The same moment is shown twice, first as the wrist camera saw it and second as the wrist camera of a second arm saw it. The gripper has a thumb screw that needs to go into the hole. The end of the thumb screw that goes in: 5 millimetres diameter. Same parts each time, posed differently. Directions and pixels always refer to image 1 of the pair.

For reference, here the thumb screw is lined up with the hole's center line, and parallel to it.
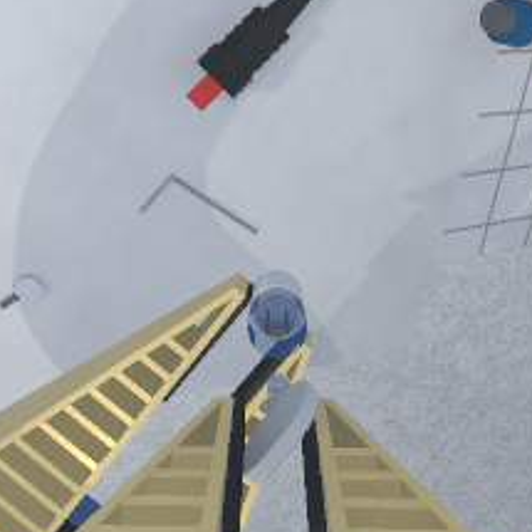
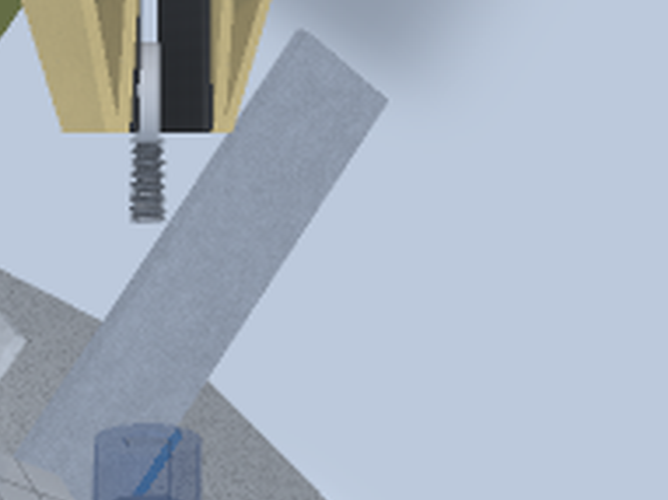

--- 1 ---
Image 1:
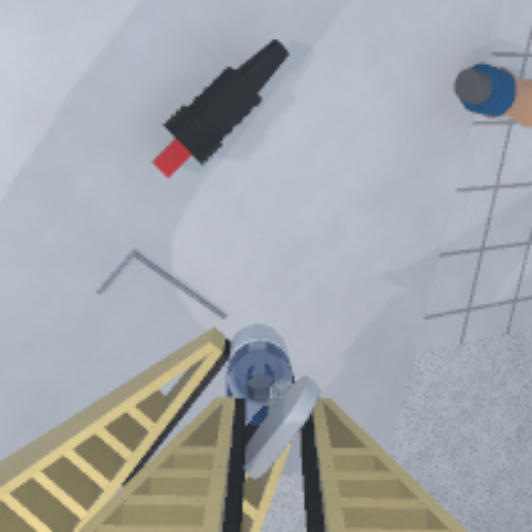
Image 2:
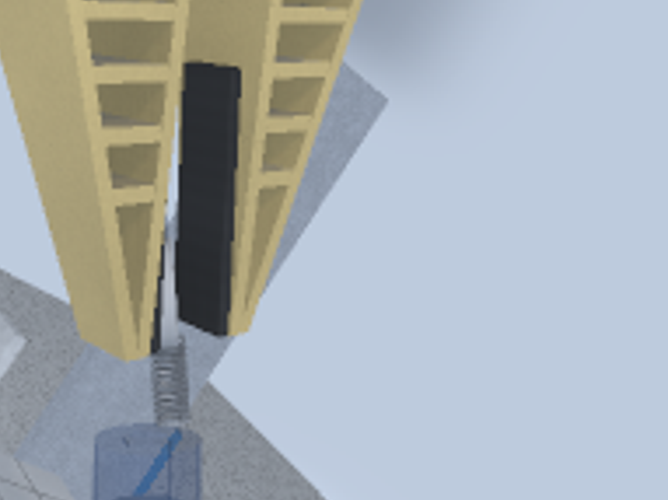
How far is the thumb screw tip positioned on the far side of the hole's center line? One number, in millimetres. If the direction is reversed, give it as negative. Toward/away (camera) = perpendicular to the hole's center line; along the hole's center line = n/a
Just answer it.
1
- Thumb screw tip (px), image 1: (282, 392)
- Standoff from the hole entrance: 2 mm
